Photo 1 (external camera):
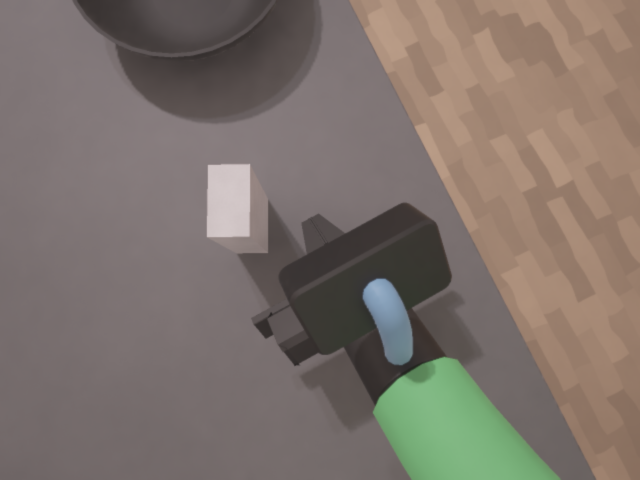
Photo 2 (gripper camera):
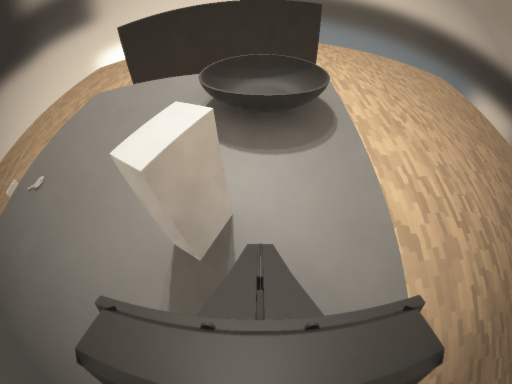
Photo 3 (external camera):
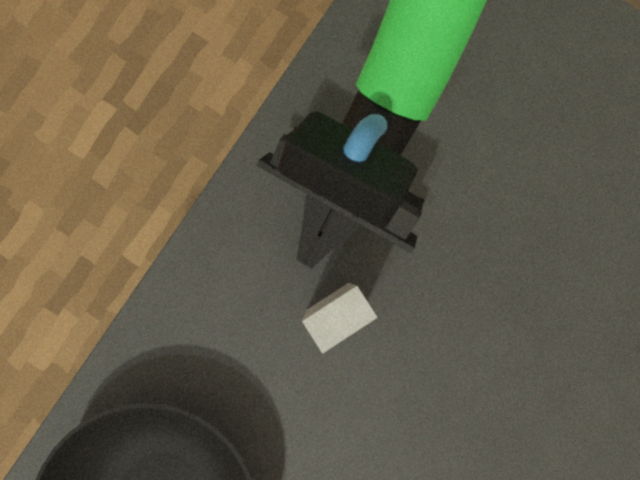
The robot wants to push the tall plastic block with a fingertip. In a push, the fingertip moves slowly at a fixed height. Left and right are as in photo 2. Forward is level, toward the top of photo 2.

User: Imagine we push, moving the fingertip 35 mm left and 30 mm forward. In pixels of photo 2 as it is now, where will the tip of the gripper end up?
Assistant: [210, 208]

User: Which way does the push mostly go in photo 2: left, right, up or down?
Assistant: left

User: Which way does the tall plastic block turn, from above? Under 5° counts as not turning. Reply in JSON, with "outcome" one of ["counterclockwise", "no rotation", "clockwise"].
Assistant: {"outcome": "counterclockwise"}
